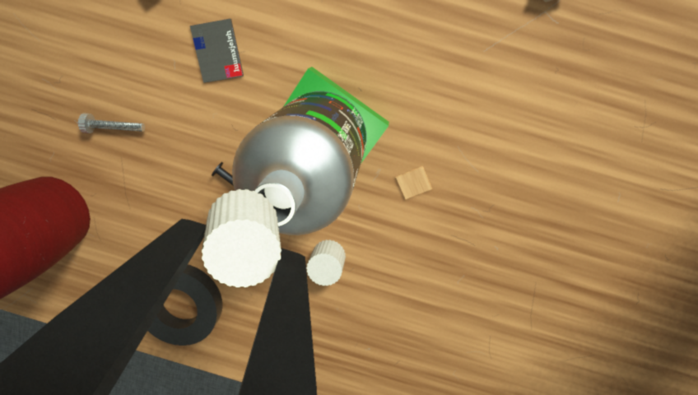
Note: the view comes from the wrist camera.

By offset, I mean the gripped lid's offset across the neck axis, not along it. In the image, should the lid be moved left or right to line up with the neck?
Right

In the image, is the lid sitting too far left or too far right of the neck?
Left

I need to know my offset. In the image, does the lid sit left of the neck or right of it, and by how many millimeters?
Left of it, 3.1 mm

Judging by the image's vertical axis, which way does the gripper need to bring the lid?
Down

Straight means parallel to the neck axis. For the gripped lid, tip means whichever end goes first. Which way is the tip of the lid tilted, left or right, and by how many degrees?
Left, 16 degrees

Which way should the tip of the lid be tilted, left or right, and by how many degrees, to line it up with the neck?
Right, 16 degrees

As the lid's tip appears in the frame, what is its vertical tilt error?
Tip tilted up

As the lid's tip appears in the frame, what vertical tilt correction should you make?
Tip tilted down
